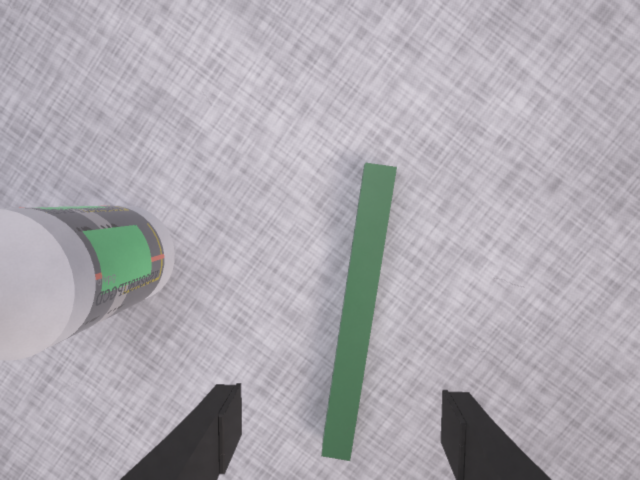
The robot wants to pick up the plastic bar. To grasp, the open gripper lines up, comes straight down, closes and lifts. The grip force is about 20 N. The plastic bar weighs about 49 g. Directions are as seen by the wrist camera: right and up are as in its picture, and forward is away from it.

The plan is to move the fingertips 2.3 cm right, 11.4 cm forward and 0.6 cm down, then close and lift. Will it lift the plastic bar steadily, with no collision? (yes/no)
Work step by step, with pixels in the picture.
Open fingertips: (317, 339) and (422, 341)
Their height above the table: 1.0 cm
Way in: clear.
The fingers overlap it by 0.8 cm from their tips.
Width at the pads: 1.7 cm
Once gripped, the pads press on it head-on.
Weight: about 49 g
Center of mass: (357, 313), 1.6 cm horizontally from the middle of where it's gripped
The pads can hold that.
Answer: yes
